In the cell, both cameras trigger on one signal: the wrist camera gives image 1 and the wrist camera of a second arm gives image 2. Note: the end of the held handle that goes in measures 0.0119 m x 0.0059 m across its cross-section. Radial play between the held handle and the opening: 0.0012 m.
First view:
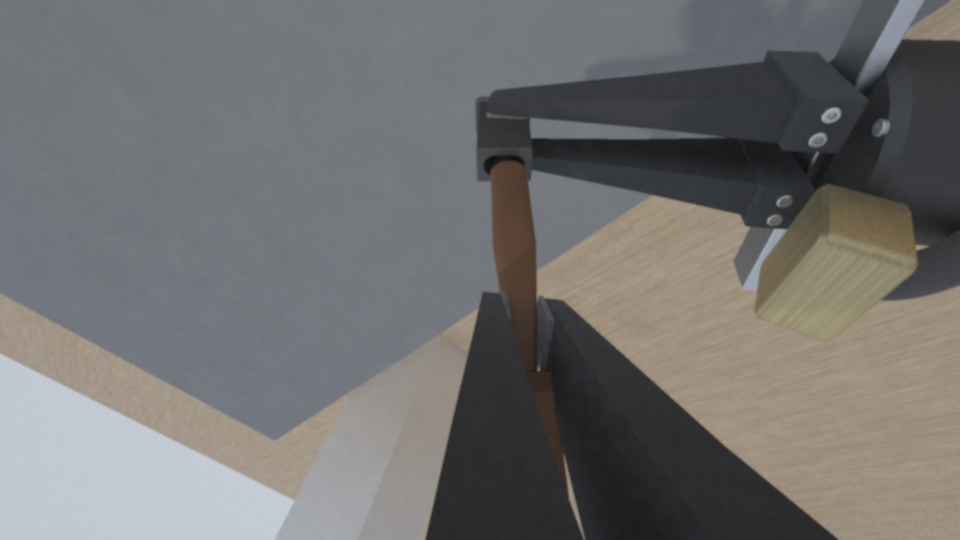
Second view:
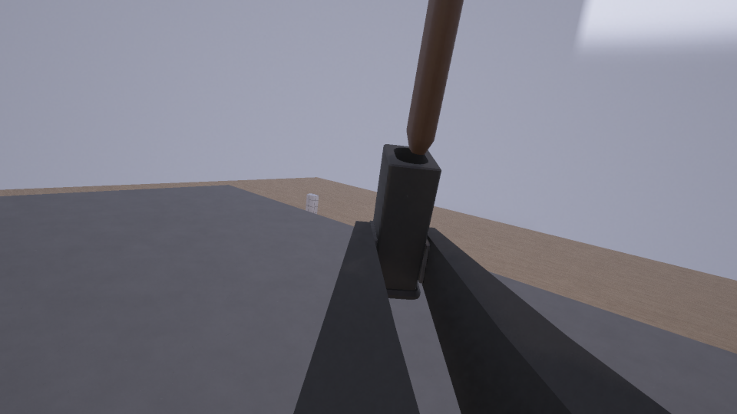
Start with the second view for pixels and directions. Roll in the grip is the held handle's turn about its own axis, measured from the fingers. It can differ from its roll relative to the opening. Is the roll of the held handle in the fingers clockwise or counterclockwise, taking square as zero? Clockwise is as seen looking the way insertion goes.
counterclockwise

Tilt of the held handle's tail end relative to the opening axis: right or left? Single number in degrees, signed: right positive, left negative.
0

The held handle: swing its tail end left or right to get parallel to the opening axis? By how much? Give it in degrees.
0°

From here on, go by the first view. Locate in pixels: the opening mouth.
(504, 166)

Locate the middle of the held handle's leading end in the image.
(508, 165)

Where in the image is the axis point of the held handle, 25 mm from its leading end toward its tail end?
(511, 210)

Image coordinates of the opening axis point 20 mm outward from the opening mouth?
(505, 200)

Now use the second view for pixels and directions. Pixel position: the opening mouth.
(410, 155)

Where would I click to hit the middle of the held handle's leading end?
(416, 150)

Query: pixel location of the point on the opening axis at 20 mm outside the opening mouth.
(424, 73)

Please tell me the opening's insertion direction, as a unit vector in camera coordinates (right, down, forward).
[-0.12, 0.90, 0.42]

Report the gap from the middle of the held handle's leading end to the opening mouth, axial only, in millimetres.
2

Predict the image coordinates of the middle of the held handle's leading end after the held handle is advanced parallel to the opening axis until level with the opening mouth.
(415, 157)

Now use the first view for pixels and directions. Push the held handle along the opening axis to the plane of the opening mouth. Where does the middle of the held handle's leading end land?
(508, 163)

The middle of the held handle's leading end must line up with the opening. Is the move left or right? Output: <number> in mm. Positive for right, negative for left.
-1

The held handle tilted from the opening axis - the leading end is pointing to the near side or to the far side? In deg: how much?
0°
